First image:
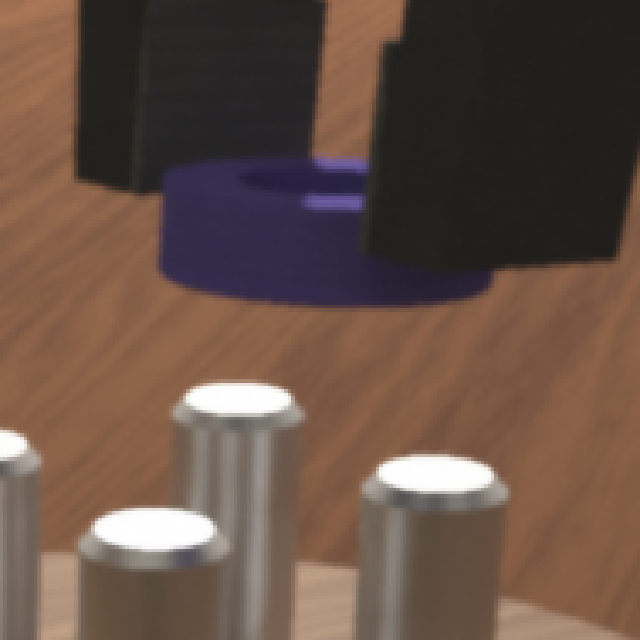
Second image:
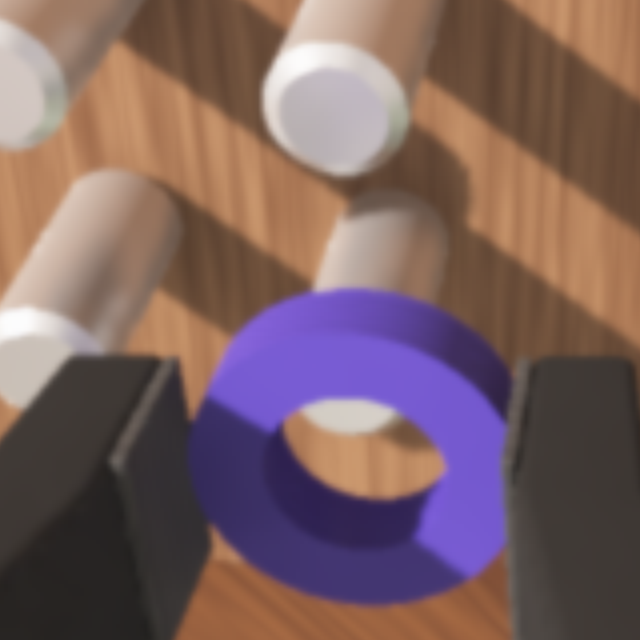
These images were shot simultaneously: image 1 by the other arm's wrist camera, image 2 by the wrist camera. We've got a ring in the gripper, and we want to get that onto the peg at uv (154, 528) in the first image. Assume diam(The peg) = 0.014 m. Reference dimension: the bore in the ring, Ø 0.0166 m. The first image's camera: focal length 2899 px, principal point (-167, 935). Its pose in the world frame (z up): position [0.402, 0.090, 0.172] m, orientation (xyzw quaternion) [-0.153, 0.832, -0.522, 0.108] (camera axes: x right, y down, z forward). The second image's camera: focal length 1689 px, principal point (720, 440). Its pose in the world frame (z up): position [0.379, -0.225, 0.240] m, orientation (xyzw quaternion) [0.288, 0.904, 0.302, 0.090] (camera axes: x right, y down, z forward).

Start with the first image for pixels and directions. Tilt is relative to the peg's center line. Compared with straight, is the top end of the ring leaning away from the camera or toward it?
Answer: Away
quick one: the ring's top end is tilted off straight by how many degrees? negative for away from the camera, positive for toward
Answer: -3°
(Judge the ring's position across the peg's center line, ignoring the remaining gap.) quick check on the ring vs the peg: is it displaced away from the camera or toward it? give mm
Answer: away from the camera, 2 mm
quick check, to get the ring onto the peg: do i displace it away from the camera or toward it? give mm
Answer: toward the camera, 2 mm
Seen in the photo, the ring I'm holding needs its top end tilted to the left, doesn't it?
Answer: Yes
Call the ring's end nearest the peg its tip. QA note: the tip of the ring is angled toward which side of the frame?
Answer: Left
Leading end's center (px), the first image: (323, 277)
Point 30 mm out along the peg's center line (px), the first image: (163, 201)
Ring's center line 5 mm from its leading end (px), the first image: (328, 220)
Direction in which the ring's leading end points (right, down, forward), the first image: [-0.02, 0.92, 0.39]
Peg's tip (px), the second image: (348, 393)
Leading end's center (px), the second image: (371, 426)
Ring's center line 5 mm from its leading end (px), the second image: (362, 456)
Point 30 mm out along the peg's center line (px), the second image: (295, 576)
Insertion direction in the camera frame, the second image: [-0.01, -0.60, 0.80]
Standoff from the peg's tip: 23 mm
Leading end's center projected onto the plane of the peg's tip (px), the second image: (405, 296)
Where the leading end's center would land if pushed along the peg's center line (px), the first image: (310, 524)
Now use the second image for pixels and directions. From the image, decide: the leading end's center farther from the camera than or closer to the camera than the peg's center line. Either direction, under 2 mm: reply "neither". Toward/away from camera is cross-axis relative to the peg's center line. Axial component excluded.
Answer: Closer
